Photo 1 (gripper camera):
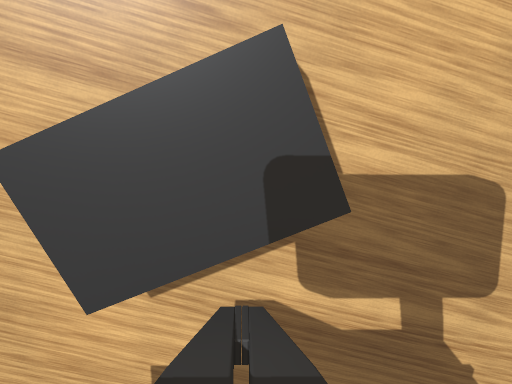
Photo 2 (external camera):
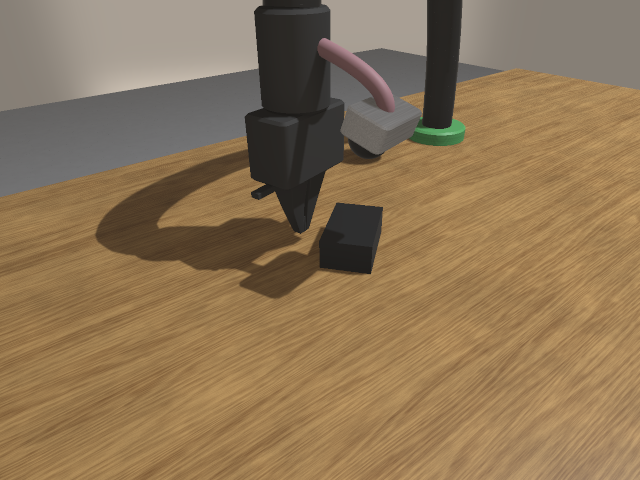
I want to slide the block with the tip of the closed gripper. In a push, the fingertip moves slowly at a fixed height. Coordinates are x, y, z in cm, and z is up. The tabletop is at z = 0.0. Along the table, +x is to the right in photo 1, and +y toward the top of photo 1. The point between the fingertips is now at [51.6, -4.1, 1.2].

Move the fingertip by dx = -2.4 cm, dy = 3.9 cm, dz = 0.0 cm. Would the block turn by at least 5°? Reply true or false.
true

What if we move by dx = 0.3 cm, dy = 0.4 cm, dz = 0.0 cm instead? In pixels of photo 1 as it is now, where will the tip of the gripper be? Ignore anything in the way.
[251, 305]

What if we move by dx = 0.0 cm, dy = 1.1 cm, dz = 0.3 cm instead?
[241, 292]

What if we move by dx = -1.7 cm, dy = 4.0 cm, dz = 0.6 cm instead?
[180, 211]

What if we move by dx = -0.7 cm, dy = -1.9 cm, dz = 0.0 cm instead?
[221, 363]

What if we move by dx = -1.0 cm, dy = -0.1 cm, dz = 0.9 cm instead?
[208, 336]
